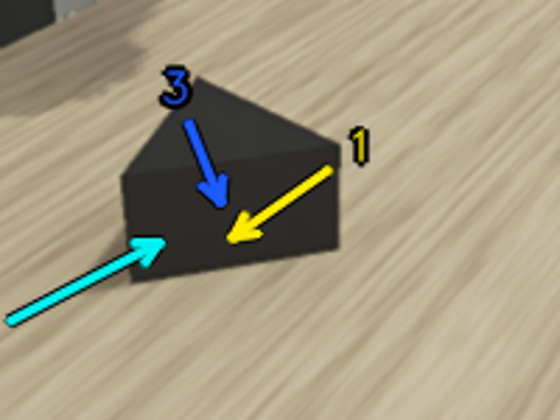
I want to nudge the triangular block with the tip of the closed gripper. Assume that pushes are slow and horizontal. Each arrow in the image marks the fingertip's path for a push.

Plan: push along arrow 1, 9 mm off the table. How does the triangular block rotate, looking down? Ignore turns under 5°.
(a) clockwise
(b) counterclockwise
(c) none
a
